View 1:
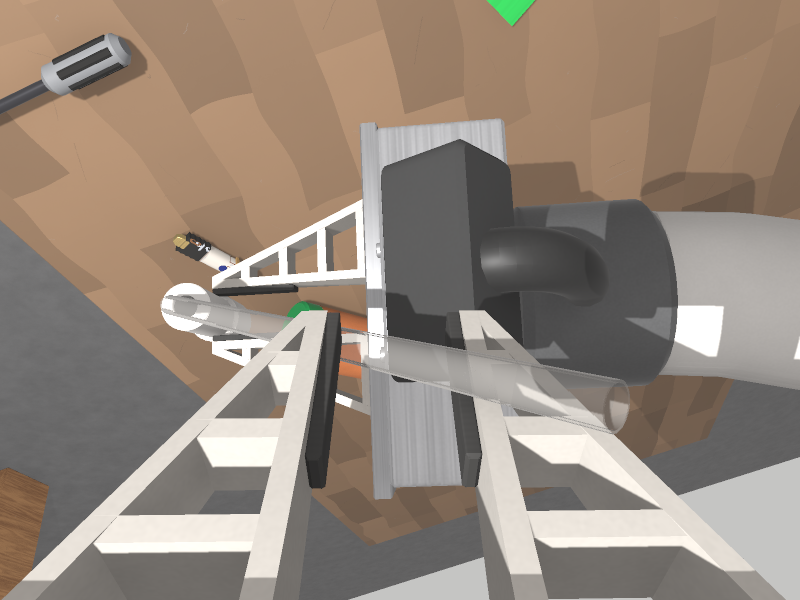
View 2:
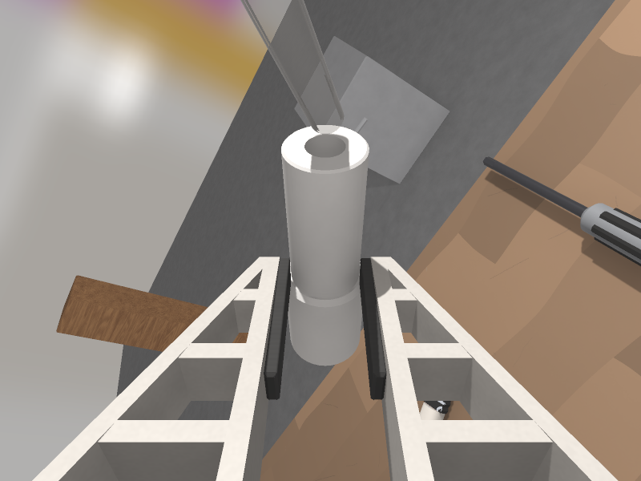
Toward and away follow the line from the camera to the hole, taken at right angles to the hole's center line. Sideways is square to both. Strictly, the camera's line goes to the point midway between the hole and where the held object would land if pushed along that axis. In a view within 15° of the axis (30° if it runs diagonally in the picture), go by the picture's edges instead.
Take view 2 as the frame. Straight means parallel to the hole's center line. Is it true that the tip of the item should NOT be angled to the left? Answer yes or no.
no
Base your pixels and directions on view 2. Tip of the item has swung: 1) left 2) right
2
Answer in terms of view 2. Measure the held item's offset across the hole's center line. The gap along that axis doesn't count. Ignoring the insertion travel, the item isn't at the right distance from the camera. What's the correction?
Bring it closer to the camera.
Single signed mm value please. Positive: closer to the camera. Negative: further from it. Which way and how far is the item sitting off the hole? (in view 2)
-3
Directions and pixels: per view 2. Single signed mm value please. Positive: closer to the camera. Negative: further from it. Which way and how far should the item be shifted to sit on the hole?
3
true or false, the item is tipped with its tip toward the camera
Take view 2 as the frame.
false
